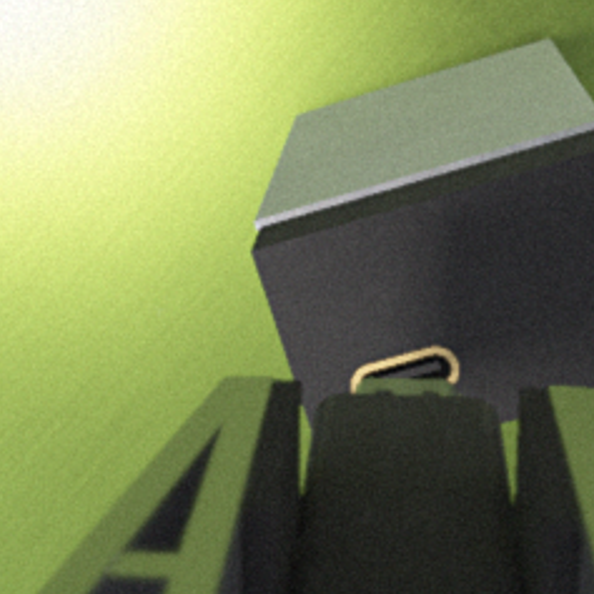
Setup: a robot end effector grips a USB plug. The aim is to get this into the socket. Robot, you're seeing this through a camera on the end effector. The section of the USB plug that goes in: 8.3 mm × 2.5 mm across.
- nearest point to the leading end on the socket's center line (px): [404, 459]
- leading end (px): [406, 392]
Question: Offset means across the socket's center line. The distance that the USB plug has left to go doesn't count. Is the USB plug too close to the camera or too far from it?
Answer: Too close
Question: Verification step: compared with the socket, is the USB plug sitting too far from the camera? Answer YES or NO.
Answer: NO
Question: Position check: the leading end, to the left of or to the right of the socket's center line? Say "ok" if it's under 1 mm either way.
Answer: ok
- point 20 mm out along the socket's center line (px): [404, 469]
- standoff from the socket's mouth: 1.8 cm
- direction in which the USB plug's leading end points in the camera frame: [0.07, -0.20, 0.98]
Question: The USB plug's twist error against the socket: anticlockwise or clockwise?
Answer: The twist error is clockwise.
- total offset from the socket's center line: 0.6 cm
